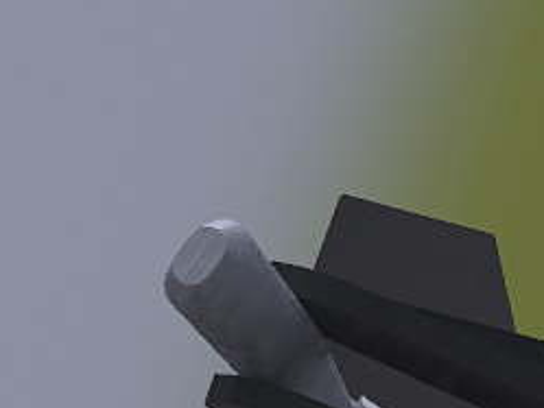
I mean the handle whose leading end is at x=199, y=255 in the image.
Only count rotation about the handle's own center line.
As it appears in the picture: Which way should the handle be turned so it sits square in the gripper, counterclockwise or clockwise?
Counterclockwise

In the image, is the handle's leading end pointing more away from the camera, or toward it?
Toward

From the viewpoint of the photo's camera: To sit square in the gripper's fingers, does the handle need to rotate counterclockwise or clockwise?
Counterclockwise

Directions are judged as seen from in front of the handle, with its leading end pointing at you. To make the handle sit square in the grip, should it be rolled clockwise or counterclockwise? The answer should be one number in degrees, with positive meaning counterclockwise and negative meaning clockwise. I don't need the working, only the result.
18.4
